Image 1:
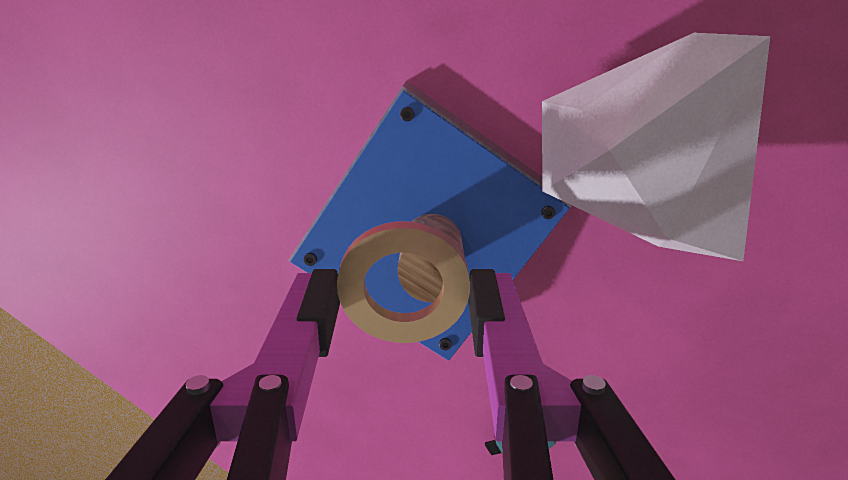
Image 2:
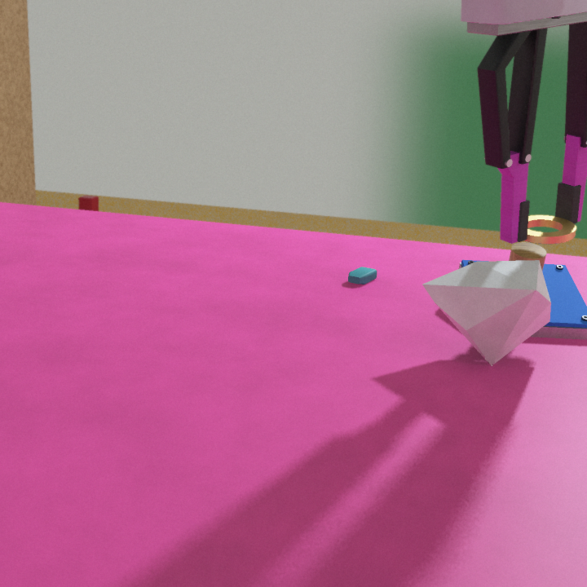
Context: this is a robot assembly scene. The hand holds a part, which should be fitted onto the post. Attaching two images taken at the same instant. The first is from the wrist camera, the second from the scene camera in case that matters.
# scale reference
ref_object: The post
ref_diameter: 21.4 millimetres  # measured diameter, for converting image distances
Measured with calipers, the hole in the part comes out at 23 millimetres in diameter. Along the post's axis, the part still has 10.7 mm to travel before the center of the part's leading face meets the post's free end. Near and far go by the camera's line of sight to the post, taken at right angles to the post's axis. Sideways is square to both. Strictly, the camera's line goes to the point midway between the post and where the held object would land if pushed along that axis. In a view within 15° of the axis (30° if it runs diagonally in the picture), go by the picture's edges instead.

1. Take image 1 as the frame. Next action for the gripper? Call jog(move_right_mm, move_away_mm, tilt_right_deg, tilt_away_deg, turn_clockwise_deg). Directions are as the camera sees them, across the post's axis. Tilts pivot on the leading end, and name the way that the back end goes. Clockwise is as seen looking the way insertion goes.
jog(8.2, 0.7, -1, -8, 0)
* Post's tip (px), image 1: [432, 270]
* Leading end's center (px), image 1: [404, 280]
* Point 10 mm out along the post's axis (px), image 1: [432, 282]
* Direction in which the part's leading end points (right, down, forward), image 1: [0.00, -0.44, 0.90]
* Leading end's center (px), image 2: [542, 232]
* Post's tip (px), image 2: [528, 250]
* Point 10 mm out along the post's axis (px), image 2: [532, 236]
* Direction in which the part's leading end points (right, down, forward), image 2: [0.05, 0.91, 0.42]
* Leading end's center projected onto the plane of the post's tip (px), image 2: [539, 248]
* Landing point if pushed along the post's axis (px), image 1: [405, 267]
